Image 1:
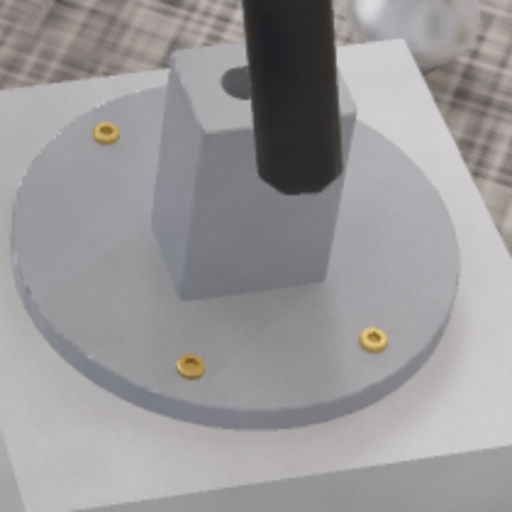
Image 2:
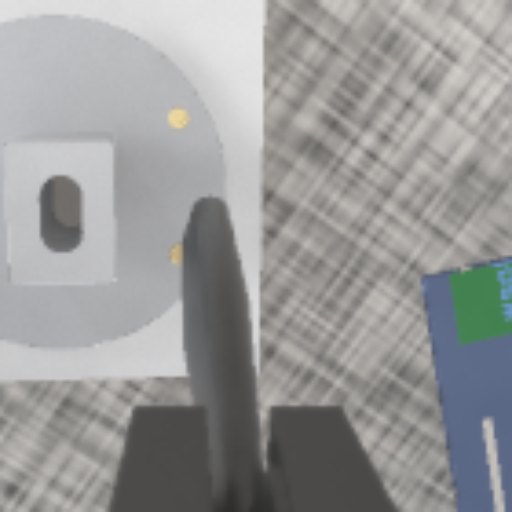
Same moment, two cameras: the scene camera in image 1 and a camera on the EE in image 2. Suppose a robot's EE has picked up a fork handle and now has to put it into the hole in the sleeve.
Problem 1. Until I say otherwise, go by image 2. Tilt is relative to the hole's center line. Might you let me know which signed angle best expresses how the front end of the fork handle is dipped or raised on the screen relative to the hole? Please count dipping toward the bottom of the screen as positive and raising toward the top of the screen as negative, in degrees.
-9.2°
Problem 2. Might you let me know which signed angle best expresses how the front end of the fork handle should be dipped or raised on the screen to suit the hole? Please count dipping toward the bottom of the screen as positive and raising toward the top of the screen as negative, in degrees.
+9.2°
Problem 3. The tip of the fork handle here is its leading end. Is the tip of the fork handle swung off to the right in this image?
Yes.
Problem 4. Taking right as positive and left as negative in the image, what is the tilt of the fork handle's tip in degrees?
3.8°
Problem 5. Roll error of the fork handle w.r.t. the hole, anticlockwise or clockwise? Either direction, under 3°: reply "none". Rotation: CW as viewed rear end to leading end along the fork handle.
clockwise
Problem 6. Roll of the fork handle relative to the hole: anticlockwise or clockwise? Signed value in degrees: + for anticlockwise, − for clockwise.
-16.3
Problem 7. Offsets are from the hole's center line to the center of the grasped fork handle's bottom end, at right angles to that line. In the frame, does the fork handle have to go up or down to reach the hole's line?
It has to go up in the frame.
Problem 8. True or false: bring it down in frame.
False
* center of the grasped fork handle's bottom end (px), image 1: (301, 185)
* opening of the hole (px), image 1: (263, 80)
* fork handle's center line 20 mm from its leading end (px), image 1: (294, 99)
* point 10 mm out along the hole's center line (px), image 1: (269, 40)
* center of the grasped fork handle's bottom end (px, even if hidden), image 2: (203, 225)
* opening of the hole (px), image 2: (61, 214)
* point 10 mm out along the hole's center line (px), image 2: (57, 222)
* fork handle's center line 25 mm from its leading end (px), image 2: (209, 270)
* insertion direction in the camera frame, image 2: [-0.07, -0.18, 0.98]
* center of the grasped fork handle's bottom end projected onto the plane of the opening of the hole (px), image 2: (202, 223)
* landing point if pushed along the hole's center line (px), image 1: (299, 195)
